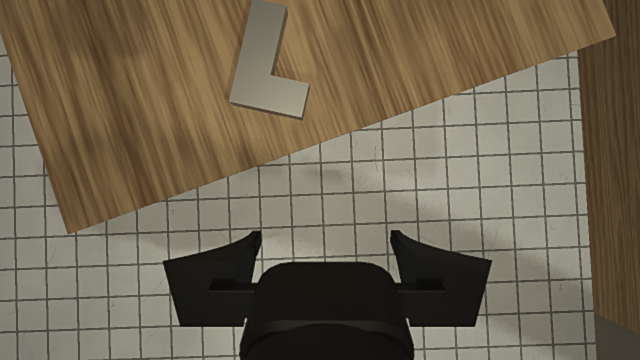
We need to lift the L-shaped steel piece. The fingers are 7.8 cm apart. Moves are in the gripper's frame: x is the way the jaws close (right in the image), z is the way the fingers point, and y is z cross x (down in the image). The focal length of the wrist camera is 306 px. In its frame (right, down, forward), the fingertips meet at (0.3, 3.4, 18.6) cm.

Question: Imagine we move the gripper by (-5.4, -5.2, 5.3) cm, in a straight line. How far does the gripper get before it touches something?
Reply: All the way

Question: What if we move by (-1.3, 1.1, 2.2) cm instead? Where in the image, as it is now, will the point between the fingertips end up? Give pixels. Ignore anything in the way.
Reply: (306, 231)

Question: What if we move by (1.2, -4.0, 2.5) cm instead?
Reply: (344, 158)

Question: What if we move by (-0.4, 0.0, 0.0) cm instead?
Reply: (319, 235)

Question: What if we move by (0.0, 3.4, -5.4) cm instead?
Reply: (326, 356)
